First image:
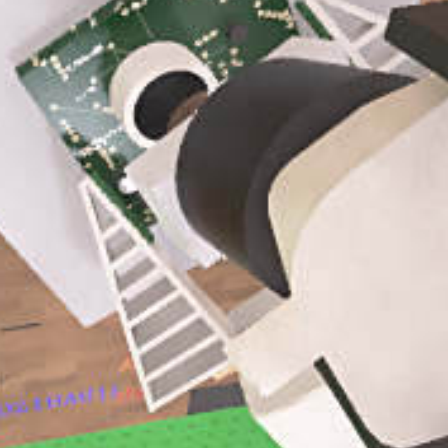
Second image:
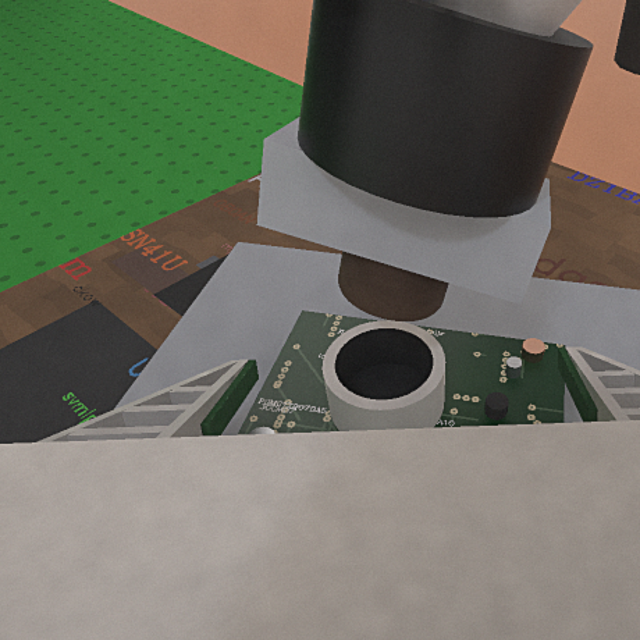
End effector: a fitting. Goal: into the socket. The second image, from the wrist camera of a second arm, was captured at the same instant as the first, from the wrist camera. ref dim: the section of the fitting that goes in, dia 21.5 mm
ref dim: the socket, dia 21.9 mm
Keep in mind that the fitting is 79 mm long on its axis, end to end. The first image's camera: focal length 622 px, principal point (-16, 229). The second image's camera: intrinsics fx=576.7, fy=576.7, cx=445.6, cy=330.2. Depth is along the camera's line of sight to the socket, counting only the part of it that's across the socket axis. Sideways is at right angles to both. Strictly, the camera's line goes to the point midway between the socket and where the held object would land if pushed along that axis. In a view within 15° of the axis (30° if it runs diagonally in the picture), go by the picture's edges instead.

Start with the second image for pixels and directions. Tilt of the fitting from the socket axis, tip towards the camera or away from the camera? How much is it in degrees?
towards, 8°
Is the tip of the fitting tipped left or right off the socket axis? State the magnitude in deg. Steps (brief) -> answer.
Tip at (390, 291)
50 mm back along its center line: (455, 20)
If it were straight, that would be at (375, 19)
The difference has a component of 83.5 px right
At about 6.75 px/mm, that's 83.5 / 6.75 = 12.4 mm
Its back end leans asin(12.4 / 50) = 14° that way, so its tip points left
Final answer: left, 14°
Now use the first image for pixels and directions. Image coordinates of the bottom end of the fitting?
(203, 133)
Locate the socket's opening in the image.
(171, 107)
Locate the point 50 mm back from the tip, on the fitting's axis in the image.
(345, 194)
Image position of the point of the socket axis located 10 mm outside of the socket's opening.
(185, 124)
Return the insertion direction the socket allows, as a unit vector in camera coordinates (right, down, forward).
[-0.13, -0.60, 0.79]
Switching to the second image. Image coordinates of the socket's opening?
(384, 361)
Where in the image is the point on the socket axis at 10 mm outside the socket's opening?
(382, 329)
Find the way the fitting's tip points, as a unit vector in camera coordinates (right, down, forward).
[-0.25, 0.80, 0.55]
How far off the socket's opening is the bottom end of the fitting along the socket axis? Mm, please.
19.3 mm
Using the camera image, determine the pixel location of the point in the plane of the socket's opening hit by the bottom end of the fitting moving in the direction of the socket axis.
(394, 357)
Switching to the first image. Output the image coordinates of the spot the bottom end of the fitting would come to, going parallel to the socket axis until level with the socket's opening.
(175, 99)
